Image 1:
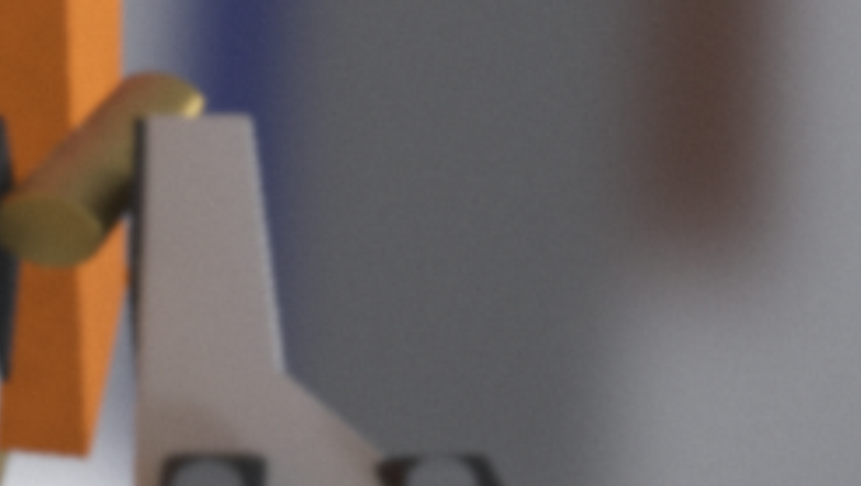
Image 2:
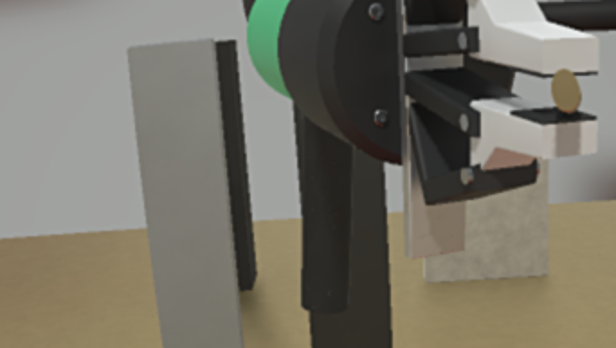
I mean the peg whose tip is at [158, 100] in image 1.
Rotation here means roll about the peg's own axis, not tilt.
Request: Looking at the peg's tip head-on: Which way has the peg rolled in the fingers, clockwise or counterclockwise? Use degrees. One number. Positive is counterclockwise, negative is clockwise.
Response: 6

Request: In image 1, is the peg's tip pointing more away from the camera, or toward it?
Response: away
